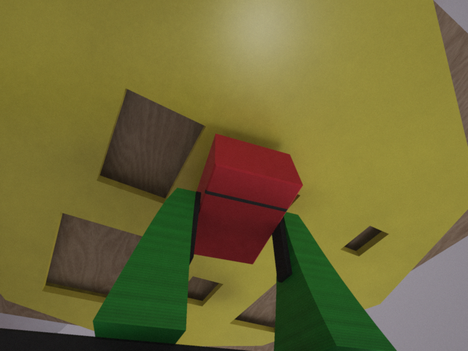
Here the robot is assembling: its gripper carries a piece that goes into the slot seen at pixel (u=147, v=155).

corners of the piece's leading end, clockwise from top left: (216, 134), (287, 154), (247, 227), (189, 215)
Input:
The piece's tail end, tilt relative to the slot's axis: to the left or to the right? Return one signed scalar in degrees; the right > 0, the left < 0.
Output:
-1
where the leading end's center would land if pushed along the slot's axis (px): (233, 177)
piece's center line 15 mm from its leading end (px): (236, 212)
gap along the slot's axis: 0.007 m
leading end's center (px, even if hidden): (234, 187)
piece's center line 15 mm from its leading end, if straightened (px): (236, 212)
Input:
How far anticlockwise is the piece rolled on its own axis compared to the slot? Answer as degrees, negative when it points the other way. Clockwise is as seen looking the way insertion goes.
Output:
+11
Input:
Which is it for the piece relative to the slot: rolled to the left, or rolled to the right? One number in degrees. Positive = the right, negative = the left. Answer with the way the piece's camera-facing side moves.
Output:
-11
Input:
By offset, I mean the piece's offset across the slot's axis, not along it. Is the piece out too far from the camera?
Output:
Yes
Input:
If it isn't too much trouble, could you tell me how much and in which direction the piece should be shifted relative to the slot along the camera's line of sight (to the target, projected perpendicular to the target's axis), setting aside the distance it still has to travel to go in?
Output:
6 mm toward the camera
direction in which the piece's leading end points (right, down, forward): [-0.04, -0.60, 0.80]
